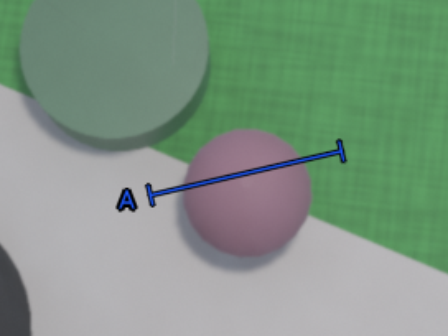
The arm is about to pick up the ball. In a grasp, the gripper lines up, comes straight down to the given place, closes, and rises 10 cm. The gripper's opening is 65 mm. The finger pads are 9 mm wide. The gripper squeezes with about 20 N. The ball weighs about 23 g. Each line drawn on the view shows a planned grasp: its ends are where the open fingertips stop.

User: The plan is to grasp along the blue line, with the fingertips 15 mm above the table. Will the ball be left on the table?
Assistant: No.
